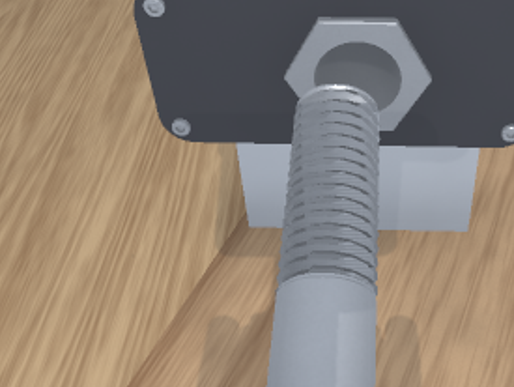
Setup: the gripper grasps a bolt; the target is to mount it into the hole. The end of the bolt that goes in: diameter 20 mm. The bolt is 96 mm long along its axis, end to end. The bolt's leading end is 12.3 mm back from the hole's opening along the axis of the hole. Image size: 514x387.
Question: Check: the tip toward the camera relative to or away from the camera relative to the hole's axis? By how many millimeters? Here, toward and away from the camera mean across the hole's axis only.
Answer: away, 0.6 mm
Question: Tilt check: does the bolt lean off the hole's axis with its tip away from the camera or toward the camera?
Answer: toward
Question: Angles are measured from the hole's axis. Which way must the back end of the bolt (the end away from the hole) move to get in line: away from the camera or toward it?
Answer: Toward it
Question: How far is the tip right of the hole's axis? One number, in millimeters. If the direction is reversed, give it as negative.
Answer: -4.2
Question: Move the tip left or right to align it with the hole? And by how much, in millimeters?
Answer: right, 4.2 mm
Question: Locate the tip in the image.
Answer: (337, 111)
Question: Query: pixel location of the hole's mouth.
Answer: (357, 80)
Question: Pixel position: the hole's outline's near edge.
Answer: (361, 42)
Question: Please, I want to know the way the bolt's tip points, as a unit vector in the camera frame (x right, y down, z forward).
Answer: [0.03, -0.83, 0.56]
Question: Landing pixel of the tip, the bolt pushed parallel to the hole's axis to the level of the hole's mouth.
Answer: (340, 81)
